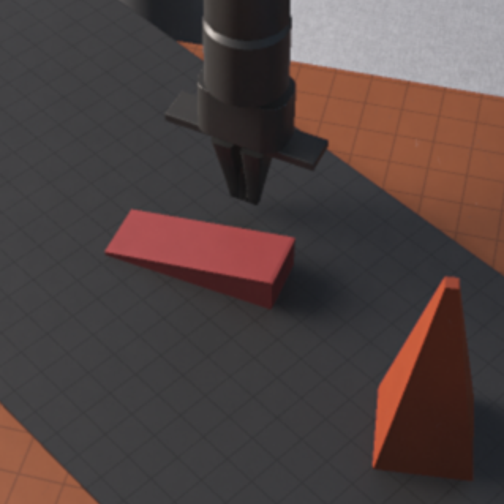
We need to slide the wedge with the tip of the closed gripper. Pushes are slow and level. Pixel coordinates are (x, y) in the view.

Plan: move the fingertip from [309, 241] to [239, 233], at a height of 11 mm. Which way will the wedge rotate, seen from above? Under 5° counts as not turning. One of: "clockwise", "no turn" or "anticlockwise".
no turn
